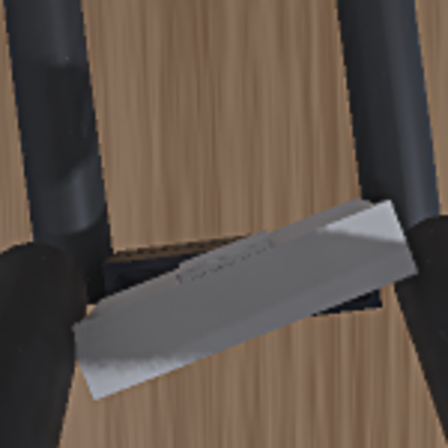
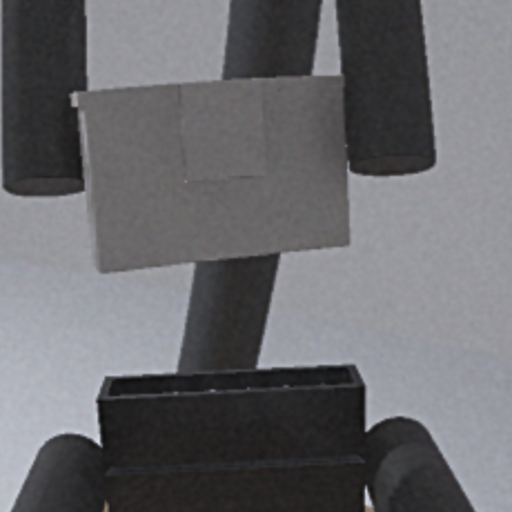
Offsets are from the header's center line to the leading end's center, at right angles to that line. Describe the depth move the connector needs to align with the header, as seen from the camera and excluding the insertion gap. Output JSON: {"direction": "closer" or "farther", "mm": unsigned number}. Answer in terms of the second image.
{"direction": "farther", "mm": 3.8}
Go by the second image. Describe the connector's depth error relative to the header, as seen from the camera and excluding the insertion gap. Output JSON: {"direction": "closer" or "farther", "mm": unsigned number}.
{"direction": "closer", "mm": 3.8}
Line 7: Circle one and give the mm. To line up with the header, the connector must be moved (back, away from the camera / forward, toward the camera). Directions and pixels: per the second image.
Back, away from the camera, 3.8 mm
